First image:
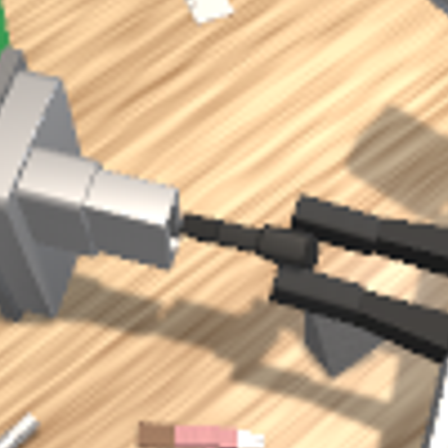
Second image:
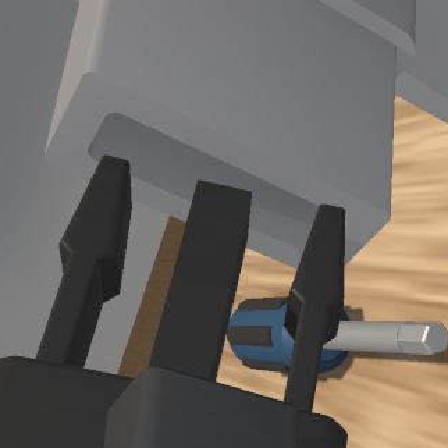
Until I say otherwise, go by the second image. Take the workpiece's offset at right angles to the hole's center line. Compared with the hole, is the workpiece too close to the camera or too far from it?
Too close
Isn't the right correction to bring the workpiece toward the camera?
No
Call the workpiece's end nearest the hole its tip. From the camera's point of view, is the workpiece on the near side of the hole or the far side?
The near side.
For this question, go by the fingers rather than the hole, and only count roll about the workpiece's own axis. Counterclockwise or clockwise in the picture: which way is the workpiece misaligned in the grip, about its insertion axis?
counterclockwise
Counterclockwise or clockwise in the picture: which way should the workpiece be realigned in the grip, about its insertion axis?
clockwise
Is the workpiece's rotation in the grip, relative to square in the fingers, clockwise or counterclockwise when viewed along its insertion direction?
Counterclockwise
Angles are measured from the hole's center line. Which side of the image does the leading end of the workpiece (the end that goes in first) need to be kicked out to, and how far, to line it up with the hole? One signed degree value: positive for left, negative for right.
5°
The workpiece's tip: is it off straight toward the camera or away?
Away, by 2°.
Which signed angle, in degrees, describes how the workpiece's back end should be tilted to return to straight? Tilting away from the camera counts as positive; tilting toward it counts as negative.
+2°
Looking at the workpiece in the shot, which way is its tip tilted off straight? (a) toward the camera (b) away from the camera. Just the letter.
b
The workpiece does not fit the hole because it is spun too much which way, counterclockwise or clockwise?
counterclockwise
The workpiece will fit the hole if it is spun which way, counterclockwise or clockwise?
clockwise
